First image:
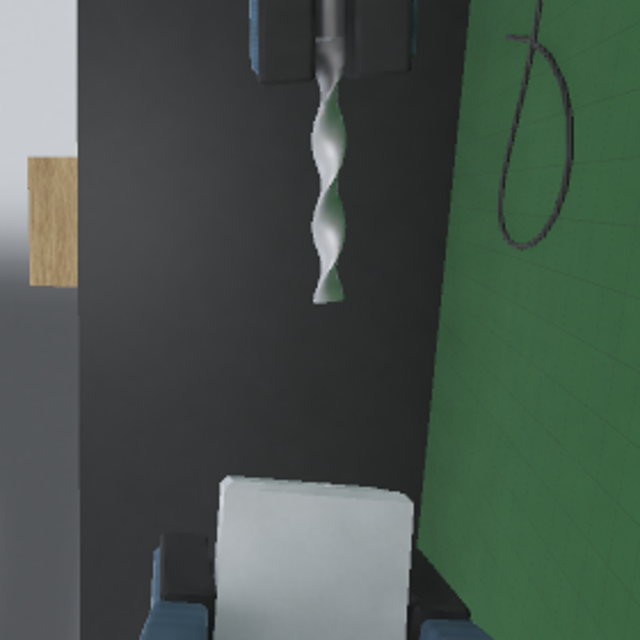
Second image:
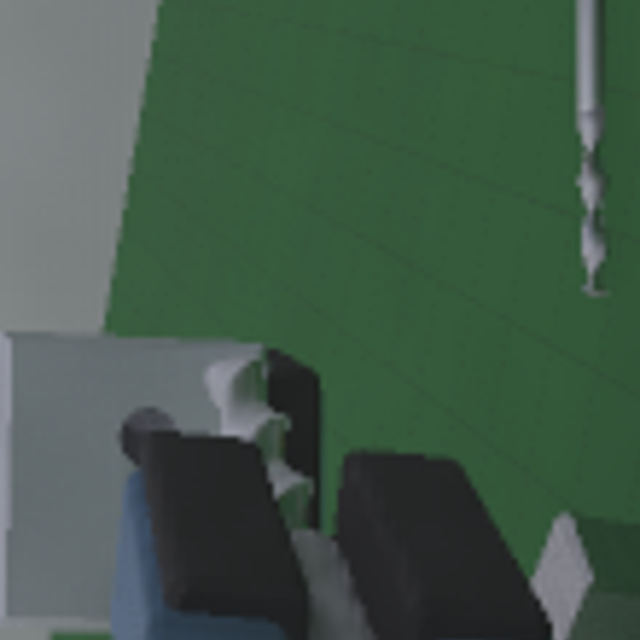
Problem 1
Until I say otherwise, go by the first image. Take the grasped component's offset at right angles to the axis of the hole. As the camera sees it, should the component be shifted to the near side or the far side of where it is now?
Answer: the near side
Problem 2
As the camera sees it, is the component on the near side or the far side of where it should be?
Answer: the far side
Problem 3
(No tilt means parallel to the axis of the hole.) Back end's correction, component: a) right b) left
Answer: a
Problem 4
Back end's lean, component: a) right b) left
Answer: b
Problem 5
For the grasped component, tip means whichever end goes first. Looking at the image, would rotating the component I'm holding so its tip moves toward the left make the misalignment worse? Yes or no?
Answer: No
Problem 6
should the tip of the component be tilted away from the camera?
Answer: no
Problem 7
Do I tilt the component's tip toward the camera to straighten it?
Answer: Yes.
